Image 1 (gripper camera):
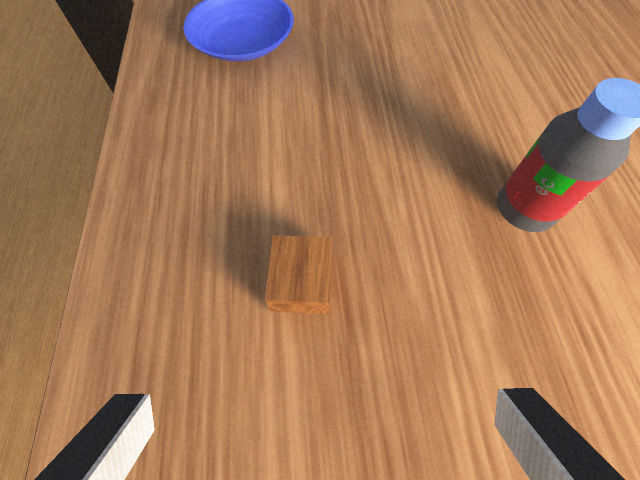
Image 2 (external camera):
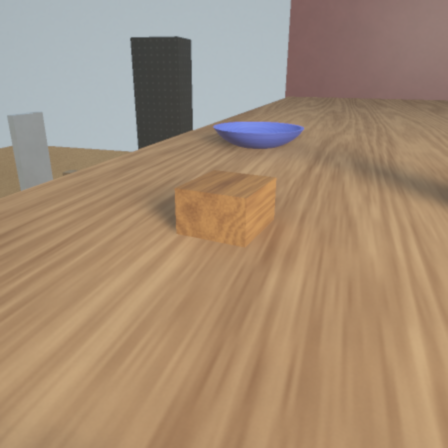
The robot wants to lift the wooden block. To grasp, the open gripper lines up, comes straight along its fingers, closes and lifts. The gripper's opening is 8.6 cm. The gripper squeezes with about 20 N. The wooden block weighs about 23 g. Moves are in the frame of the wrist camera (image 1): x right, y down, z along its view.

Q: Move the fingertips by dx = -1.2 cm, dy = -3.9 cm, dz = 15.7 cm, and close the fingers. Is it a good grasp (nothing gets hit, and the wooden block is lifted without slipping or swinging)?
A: Yes

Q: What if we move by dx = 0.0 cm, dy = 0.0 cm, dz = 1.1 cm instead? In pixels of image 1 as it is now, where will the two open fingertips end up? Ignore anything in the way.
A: (170, 393) and (477, 389)

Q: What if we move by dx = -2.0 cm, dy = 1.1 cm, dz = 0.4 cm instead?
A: (82, 446) and (411, 441)
